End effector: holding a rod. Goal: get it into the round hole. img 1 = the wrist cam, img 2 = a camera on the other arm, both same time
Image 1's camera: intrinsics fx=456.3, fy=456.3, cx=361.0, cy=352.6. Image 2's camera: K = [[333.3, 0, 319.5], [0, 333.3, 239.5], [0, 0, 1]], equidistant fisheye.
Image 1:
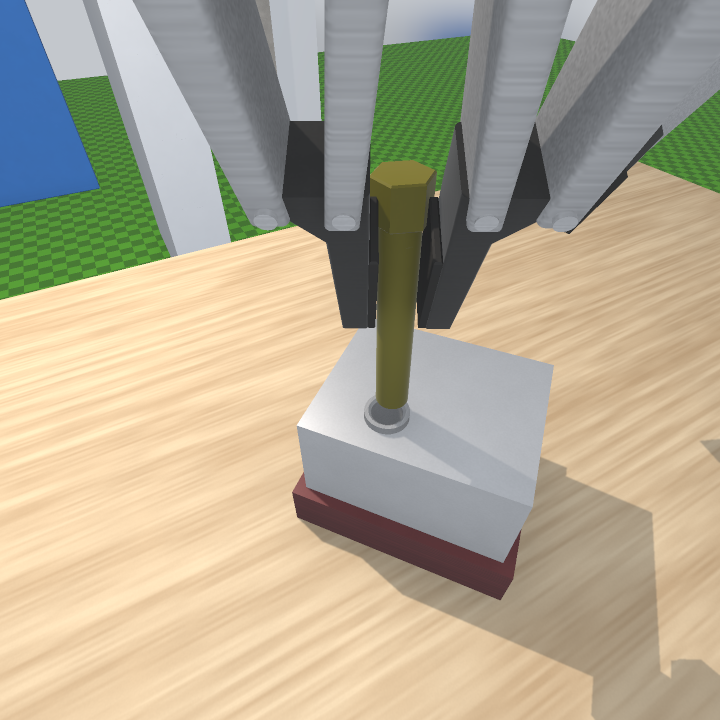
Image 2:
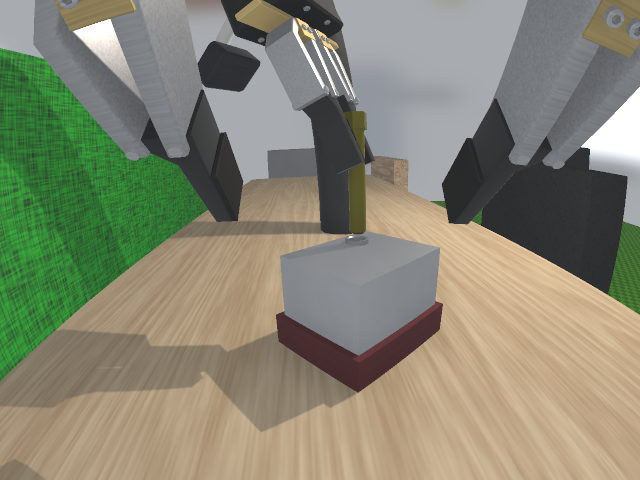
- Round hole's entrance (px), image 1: (387, 410)
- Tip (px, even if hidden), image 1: (391, 399)
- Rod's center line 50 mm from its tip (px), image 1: (396, 294)
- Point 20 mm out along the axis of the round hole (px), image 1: (389, 374)
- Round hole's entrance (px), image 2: (356, 238)
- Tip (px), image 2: (357, 233)
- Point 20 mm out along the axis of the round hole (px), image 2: (356, 211)
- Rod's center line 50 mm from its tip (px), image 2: (356, 164)
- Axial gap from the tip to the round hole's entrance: 4.4 mm
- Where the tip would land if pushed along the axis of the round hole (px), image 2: (358, 238)
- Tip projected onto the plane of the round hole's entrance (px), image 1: (391, 407)

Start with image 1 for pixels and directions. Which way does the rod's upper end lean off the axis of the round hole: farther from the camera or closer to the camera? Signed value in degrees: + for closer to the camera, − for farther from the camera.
+0.9

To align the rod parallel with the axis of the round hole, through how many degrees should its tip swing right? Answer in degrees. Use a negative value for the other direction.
-0.8

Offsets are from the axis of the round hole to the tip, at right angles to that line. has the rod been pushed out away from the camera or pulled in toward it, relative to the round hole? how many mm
pushed out away from the camera, 1.7 mm

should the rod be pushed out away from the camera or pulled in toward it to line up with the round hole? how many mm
pulled in toward the camera, 1.7 mm

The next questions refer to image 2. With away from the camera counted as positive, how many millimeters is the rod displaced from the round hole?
-2.0 mm
